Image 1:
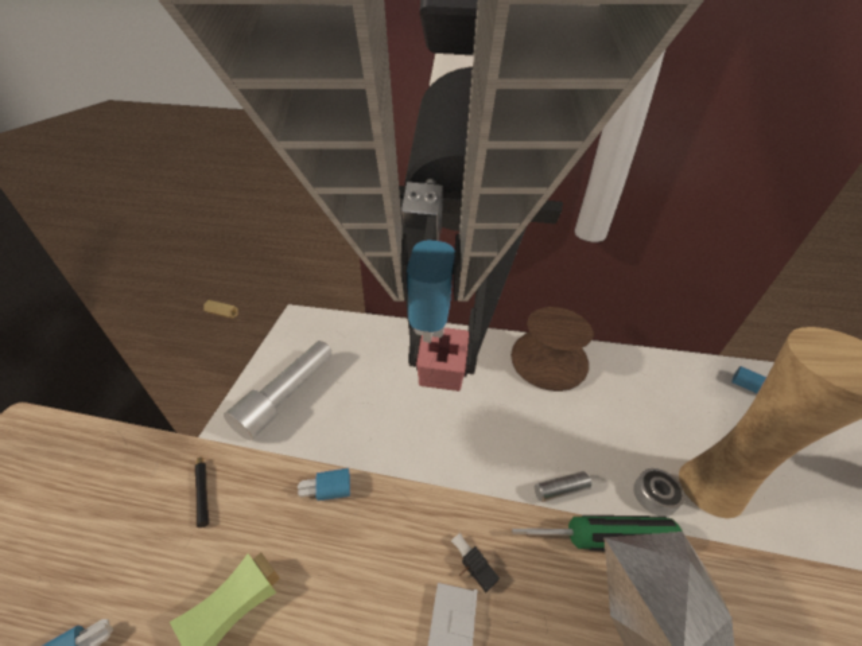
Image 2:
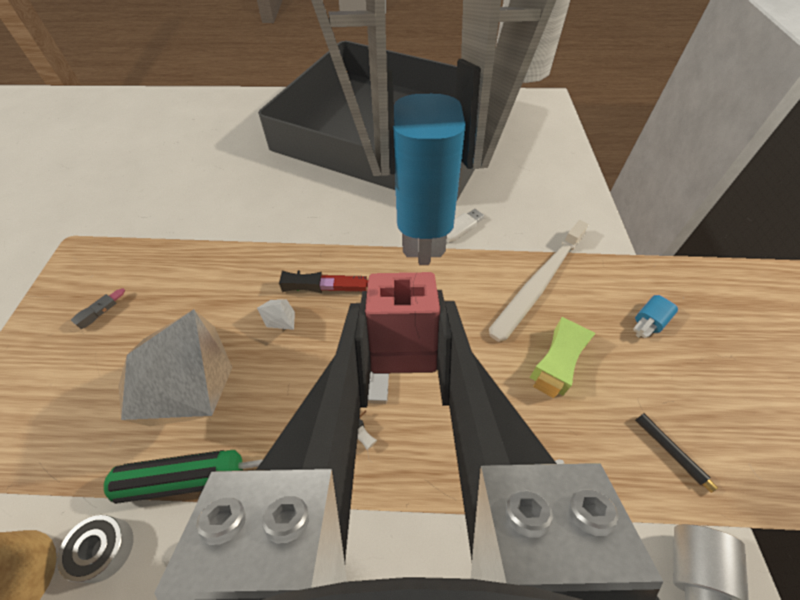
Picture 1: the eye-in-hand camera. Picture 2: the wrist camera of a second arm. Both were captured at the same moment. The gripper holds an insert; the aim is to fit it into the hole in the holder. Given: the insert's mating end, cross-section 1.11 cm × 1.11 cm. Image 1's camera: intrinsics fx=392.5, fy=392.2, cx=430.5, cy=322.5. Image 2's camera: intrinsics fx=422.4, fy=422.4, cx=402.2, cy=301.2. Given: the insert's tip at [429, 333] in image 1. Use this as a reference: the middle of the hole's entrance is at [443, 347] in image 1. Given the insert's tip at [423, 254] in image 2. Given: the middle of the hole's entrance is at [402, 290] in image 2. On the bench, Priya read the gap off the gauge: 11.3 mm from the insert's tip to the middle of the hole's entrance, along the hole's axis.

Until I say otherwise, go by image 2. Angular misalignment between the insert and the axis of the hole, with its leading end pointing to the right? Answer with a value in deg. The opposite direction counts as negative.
-0.5
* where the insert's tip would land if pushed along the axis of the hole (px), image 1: [429, 346]
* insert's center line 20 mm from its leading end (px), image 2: [425, 187]
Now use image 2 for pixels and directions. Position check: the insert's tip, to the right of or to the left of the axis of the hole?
right
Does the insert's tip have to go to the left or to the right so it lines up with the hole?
left
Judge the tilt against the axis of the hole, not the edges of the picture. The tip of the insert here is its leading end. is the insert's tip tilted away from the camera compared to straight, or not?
yes
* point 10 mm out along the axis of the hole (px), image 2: [401, 259]
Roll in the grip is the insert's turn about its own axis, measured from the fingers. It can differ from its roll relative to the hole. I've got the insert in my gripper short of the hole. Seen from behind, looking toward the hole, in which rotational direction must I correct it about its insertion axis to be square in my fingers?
Counter-clockwise
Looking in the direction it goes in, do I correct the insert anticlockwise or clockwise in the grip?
anticlockwise
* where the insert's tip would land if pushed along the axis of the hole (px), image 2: [423, 289]
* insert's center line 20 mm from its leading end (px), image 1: [430, 297]
